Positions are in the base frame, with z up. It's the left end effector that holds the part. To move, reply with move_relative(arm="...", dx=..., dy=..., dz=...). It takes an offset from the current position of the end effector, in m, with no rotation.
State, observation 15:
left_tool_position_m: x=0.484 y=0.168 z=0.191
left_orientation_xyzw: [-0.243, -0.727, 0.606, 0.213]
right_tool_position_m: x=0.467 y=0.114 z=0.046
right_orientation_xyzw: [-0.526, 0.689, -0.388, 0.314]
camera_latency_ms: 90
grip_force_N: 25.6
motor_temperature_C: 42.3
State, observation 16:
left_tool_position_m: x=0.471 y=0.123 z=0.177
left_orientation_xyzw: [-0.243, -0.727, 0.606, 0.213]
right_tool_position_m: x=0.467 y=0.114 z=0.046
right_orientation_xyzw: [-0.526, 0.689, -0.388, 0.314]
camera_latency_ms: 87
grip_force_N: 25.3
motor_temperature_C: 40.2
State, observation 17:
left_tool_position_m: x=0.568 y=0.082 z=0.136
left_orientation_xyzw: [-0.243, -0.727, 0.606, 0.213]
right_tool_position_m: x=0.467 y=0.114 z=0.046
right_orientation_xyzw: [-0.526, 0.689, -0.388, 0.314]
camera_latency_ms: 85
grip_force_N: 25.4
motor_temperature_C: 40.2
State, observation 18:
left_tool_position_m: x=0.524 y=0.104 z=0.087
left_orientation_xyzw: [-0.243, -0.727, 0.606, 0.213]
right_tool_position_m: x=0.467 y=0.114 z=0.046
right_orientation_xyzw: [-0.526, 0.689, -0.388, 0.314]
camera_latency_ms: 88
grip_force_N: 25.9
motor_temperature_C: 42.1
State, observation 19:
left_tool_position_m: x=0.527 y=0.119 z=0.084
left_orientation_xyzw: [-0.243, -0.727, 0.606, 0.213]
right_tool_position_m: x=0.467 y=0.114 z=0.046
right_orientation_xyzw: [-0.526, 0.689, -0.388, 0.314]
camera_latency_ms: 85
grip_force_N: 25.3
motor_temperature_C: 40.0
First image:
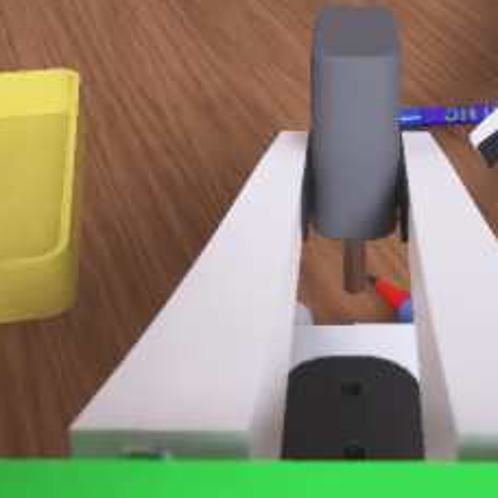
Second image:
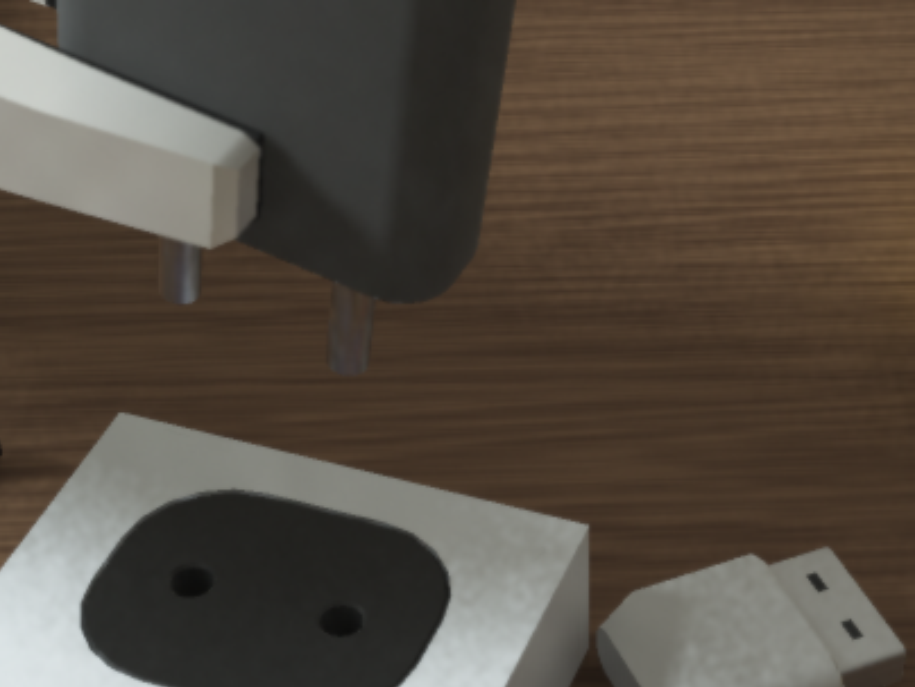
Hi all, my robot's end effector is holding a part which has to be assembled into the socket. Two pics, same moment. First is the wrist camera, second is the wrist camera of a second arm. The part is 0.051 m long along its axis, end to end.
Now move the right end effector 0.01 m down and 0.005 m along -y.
move_relative(arm="right", dx=0.000, dy=-0.005, dz=-0.010)
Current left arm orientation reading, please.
[-0.243, -0.727, 0.606, 0.213]
